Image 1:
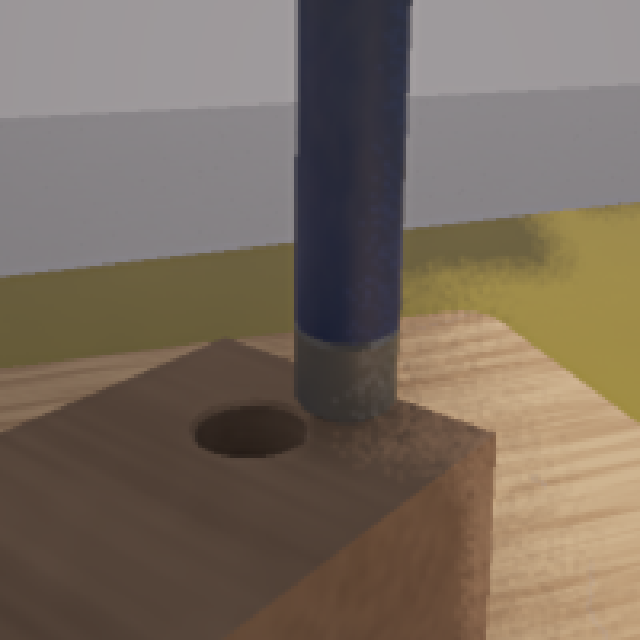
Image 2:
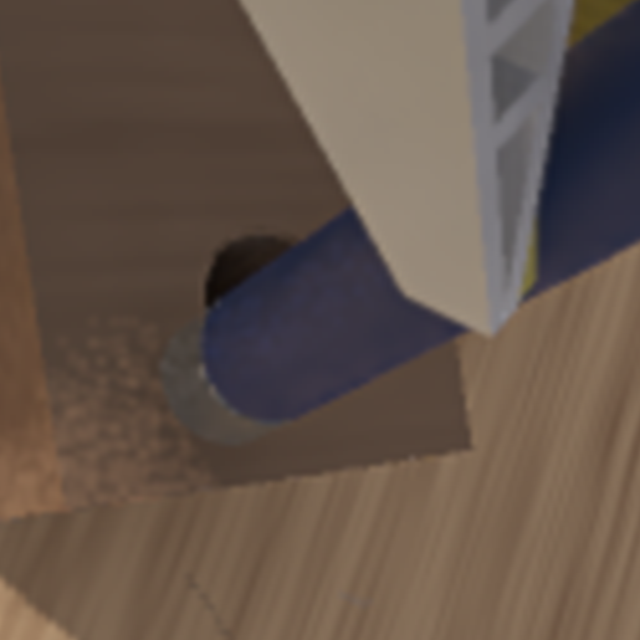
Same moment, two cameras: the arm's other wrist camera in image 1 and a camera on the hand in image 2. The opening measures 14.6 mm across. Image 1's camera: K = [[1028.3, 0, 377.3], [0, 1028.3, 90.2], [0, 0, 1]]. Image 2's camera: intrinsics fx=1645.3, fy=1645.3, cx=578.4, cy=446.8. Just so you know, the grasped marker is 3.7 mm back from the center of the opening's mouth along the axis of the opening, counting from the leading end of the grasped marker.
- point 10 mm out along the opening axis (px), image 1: [252, 354]
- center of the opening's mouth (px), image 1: [251, 426]
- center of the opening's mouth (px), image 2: [270, 300]
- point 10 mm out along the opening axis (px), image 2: [318, 284]
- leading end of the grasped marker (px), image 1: [346, 397]
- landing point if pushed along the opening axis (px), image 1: [345, 423]
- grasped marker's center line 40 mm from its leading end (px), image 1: [351, 107]
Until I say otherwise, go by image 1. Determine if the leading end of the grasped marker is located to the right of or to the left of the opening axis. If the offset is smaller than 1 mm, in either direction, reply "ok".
right
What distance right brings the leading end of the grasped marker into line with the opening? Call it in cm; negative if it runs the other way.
-1.2
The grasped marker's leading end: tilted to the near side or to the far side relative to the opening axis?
far side
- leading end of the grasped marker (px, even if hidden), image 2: [222, 381]
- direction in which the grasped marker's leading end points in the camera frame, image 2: [-0.55, 0.19, 0.81]
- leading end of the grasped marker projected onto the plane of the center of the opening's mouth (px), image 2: [206, 385]
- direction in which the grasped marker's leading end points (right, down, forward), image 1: [-0.03, 0.96, 0.29]
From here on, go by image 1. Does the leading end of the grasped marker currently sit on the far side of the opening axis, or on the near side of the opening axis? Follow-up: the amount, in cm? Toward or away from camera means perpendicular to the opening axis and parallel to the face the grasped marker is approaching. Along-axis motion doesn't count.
far side, 0.1 cm
